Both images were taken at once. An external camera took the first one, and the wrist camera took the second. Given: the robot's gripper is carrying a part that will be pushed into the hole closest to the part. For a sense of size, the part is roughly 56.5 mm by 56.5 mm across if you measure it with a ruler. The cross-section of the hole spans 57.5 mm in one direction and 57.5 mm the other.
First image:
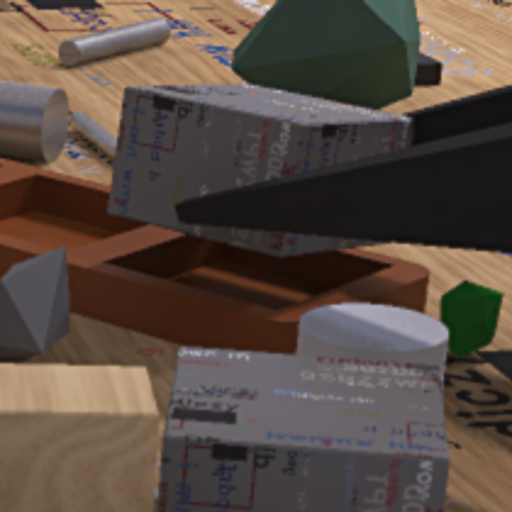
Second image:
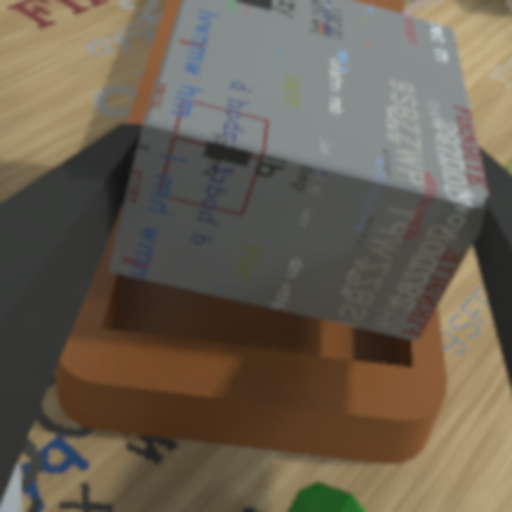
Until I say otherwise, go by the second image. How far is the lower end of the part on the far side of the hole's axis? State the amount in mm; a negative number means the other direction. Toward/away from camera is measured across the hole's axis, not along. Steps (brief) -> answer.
The second image: leading end at [275, 201], hole at [269, 236]
The first image: leading end at [251, 229], hole at [249, 263]
Let g be the gap along the axis, d the offset away from the second image's camera, and s the offset to the right in the second image
s ≈ 0.0 mm
In the second image it looks 7.1 mm out along the axis: 0.71 g + 0.7 d = 7.1
In the first image it looks -0.3 mm across the axis (right is positive): -0.8 d + 0.6 s = -0.3
Solving: g = 9.6 mm, d = 0.4 mm
Answer: +0.4
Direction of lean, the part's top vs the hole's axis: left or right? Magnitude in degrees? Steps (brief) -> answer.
Leading end at [275, 201]
30 mm back along its center line: [318, 85]
If it were straight, that would be at [297, 81]
The difference has a component of 21.9 px right
At about 5.44 px/mm, that's 21.9 / 5.44 = 4.0 mm
Its top leans asin(4.0 / 30) = 8° that way, so its leading end points left
Answer: right, 8 deg
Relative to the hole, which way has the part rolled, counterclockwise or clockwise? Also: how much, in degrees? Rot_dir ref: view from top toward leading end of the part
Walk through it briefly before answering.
Across its leading end, its midline runs from [142, 169] to [404, 232]
Matched to the hole, that would run from [142, 169] to [404, 232]
So it's rolled about 0°
Answer: 0 deg
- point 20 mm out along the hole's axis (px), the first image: [255, 192]
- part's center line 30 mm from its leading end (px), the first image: [268, 118]
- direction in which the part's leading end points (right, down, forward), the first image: [-0.11, 0.94, 0.32]
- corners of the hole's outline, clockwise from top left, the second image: [156, 133], [397, 166], [413, 368], [101, 328]
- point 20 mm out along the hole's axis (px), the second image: [282, 164]
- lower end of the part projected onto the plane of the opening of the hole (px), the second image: [269, 235]
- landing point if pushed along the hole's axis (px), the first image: [248, 263]
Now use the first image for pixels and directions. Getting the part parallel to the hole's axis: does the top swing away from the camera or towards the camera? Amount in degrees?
towards, 7 deg
